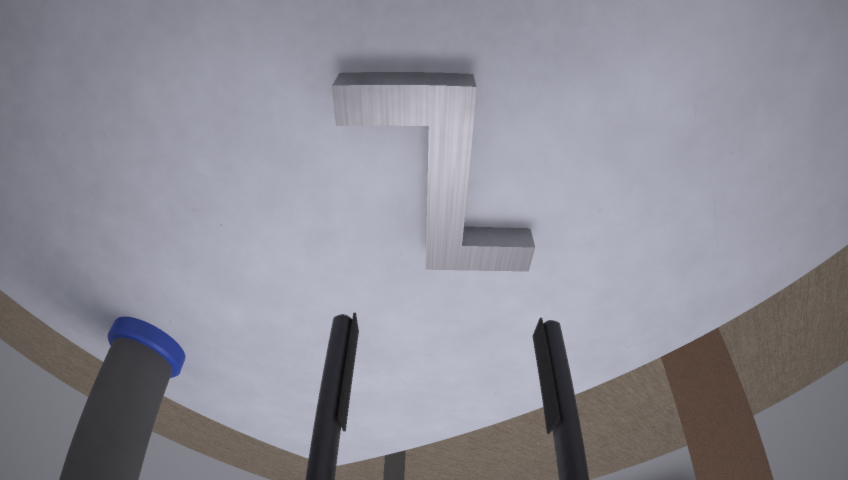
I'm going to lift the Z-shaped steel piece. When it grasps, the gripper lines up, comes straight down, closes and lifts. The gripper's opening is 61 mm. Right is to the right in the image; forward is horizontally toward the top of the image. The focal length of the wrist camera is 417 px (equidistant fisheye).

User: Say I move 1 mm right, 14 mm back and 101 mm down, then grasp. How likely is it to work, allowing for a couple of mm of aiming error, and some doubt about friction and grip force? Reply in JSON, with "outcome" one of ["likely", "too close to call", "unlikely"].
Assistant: {"outcome": "likely"}

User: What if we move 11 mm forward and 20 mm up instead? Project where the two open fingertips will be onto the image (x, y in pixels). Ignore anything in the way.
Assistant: (344, 353) and (552, 358)

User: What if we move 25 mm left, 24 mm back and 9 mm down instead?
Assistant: (306, 336) and (458, 343)

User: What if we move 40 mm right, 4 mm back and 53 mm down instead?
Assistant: (467, 228) and (597, 234)
